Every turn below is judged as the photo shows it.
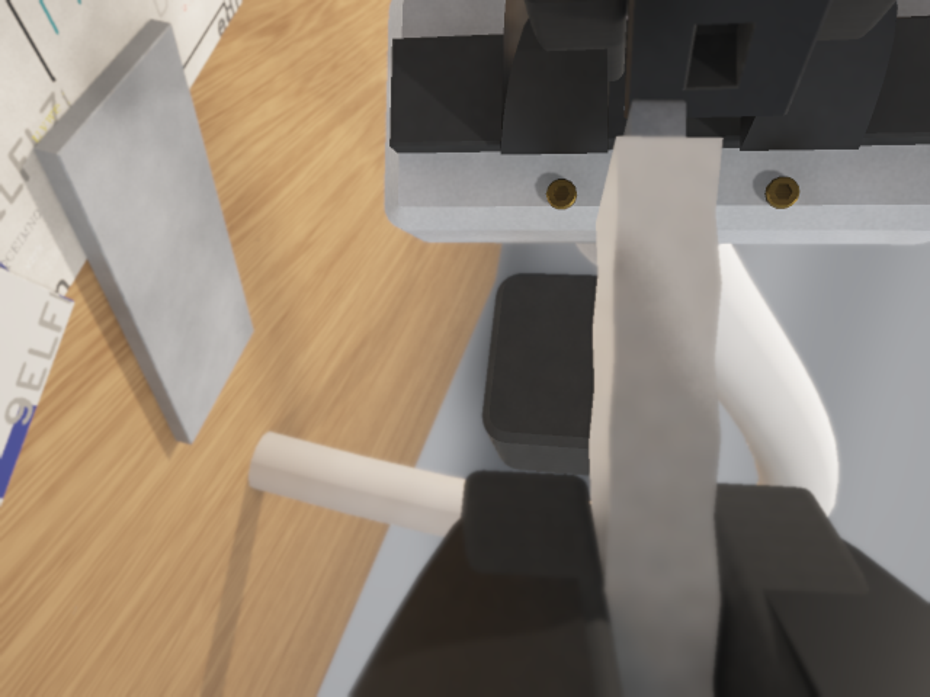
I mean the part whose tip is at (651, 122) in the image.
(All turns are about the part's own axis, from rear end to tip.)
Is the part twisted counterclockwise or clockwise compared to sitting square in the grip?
counterclockwise
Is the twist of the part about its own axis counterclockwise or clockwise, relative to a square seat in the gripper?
counterclockwise
